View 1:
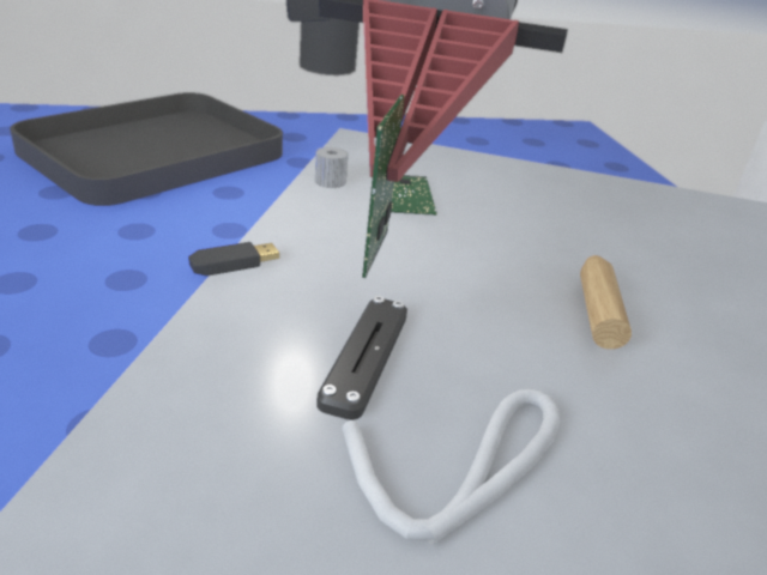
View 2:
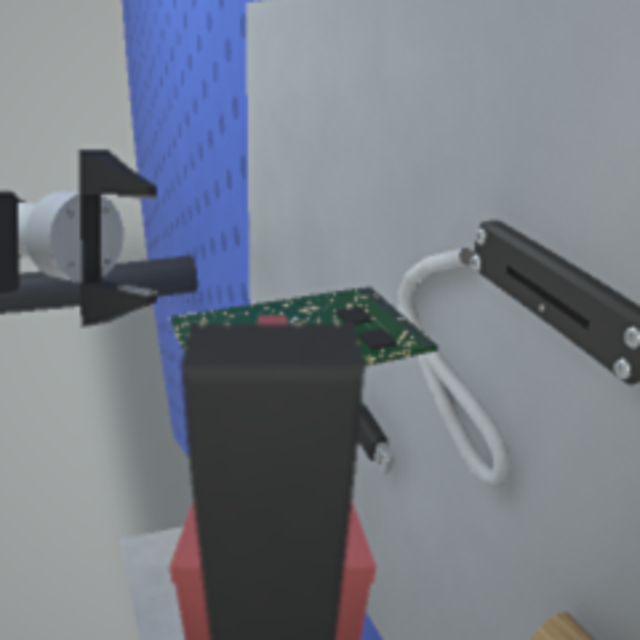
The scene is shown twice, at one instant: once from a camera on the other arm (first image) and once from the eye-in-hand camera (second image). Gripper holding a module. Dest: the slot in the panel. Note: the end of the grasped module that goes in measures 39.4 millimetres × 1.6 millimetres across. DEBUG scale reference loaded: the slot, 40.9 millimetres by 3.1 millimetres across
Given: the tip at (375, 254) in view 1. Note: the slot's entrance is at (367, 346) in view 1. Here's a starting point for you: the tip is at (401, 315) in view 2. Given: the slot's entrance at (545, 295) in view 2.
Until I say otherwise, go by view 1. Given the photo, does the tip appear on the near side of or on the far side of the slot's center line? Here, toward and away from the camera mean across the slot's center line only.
near side

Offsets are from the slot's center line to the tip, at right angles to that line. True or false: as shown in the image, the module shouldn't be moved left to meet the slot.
True
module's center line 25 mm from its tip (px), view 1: (381, 199)
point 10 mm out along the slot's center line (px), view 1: (369, 328)
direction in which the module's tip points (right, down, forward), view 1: [-0.10, 0.83, 0.55]
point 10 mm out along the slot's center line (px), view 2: (522, 300)
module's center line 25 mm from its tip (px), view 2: (318, 330)
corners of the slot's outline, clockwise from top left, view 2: (507, 264), (590, 321), (587, 330), (505, 272)
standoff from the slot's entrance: 51.2 mm
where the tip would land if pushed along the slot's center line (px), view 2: (537, 289)
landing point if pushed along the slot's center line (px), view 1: (365, 351)
